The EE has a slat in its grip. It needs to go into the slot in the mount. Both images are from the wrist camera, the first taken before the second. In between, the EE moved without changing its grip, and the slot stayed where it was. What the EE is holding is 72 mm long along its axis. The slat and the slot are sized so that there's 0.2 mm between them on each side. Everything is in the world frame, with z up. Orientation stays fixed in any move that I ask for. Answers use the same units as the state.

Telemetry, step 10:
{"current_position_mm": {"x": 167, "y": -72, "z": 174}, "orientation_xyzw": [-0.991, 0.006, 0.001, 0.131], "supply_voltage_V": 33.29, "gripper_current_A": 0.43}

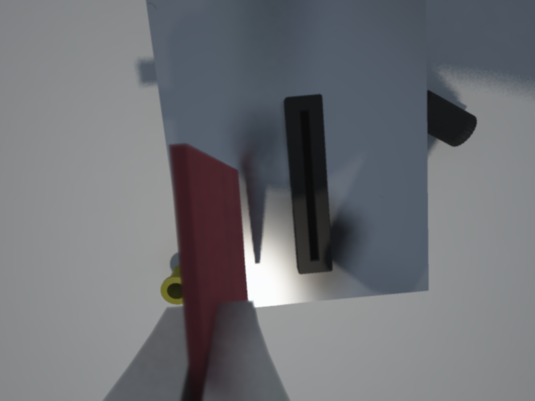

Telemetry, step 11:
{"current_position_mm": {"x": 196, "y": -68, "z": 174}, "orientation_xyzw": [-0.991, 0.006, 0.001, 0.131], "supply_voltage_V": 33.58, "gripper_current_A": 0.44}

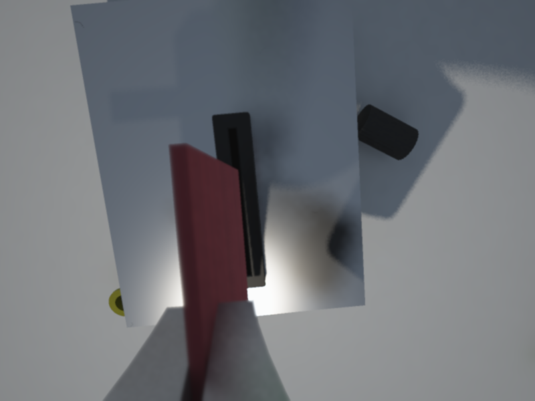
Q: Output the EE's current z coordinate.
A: 174
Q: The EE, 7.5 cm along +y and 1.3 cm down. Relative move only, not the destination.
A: {"x": 0, "y": 75, "z": -13}
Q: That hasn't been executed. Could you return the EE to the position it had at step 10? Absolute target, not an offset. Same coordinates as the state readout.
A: {"x": 167, "y": -72, "z": 174}
